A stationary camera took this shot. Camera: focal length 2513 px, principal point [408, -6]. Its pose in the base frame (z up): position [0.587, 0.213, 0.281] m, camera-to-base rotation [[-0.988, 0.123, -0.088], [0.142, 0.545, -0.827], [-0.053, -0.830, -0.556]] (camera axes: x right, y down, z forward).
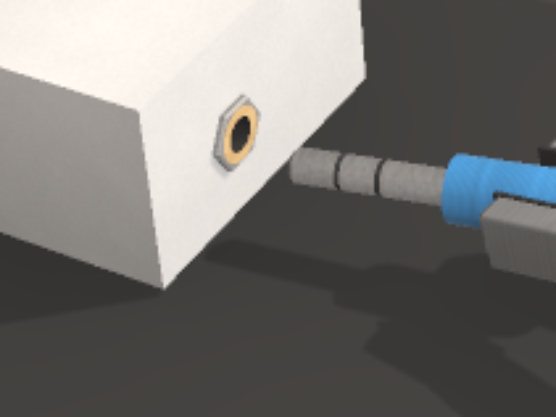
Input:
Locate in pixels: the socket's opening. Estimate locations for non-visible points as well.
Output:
[240, 134]
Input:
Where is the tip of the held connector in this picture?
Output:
[293, 164]
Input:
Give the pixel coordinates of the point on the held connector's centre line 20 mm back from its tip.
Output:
[399, 180]
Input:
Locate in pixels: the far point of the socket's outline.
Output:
[248, 137]
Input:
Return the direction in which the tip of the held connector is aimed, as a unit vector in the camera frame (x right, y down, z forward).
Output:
[-0.92, -0.11, 0.36]
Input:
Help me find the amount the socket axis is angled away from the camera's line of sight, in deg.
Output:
61
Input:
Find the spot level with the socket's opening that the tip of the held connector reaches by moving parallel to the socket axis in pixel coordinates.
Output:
[238, 147]
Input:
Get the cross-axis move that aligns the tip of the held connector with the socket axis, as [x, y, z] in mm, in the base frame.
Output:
[-0.5, -0.7, 2.2]
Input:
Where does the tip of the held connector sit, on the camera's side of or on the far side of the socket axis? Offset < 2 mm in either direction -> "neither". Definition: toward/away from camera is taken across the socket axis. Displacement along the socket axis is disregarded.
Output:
neither
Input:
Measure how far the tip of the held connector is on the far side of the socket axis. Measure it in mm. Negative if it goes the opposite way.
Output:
1
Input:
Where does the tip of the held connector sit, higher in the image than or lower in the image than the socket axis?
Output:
lower
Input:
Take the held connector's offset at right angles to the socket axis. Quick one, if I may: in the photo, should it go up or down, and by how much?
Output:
Up, 2 mm
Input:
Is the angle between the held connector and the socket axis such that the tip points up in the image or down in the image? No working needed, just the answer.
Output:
down
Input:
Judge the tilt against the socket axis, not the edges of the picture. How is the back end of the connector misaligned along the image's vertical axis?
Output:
Tilted up
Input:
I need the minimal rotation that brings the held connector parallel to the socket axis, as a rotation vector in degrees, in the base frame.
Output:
[-2, -3, -8]
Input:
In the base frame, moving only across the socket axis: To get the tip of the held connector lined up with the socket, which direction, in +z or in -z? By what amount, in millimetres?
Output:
2 mm +z
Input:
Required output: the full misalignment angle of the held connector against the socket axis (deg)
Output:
9
